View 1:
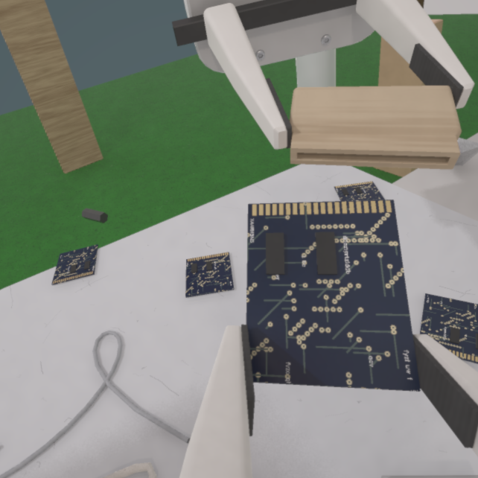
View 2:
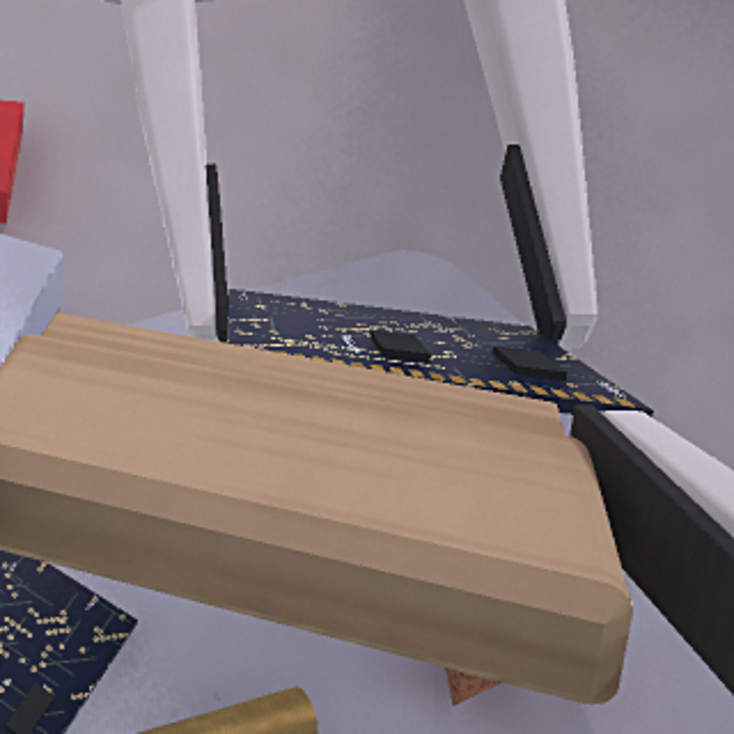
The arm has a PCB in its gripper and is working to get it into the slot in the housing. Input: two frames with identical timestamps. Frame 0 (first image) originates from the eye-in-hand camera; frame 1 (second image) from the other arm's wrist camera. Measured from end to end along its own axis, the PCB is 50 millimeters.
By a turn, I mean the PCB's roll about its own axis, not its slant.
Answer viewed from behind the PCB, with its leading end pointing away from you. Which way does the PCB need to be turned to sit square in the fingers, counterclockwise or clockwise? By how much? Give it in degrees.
10 degrees clockwise

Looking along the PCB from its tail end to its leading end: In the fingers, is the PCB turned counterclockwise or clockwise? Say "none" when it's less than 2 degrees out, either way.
counterclockwise

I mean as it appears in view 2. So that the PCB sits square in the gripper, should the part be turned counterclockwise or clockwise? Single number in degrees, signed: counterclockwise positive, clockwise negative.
10

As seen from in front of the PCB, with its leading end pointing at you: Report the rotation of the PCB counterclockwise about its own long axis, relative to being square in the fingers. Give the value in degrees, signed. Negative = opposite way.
-10
